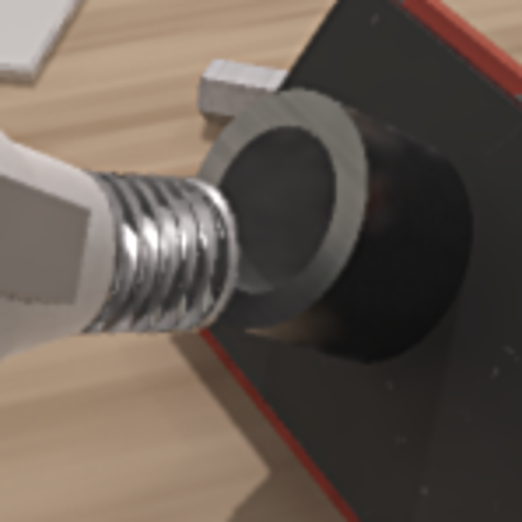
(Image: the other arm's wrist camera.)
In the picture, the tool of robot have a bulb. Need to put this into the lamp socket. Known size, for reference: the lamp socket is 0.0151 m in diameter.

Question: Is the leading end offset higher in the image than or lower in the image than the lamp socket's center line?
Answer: Lower
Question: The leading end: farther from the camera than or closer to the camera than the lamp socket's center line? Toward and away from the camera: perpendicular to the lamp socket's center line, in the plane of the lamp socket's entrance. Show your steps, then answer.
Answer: Leading end at [190, 255], lamp socket at [270, 207]
Gap along the axis ≈ 2.9 mm
Pushed straight in, it lands at [213, 262]
Its miss has a component of 35.3 px farther from the camera
Scale that way ≈ 7.73 px/mm
Offset = 35.3 / 7.73 = 4.6 mm
Answer: Farther
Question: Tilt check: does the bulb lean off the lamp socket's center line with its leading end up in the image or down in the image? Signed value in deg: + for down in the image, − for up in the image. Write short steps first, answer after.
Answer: Leading end at [190, 255]
10 mm back along its center line: [100, 252]
If it were straight, that would be at [105, 226]
The difference has a component of 26.6 px down in the image
At about 12.0 px/mm, that's 26.6 / 12.0 = 2.2 mm
Its rear end leans asin(2.2 / 10) = 13° that way, so its leading end points up in the image
Answer: -13
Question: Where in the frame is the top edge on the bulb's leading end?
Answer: [204, 180]
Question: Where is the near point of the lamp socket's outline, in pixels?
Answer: [329, 227]
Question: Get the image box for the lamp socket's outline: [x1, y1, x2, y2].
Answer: [209, 125, 336, 292]
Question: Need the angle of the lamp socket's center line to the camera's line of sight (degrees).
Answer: 46
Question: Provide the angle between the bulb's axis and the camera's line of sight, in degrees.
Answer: 49
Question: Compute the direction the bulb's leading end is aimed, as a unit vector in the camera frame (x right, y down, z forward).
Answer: [0.70, 0.05, 0.71]
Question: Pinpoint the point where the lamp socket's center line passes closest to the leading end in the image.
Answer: [248, 199]
